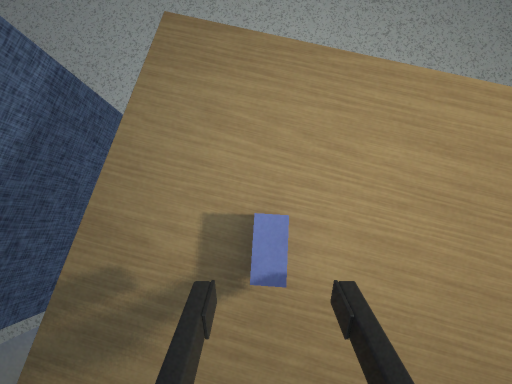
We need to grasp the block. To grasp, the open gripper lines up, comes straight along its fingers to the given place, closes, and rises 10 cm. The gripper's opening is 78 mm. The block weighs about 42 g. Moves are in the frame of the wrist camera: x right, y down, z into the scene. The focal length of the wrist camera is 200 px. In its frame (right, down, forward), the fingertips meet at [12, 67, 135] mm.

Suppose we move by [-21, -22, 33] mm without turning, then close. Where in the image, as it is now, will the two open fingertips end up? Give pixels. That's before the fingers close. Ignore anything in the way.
[199, 245] and [292, 245]

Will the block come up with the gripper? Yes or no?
Yes
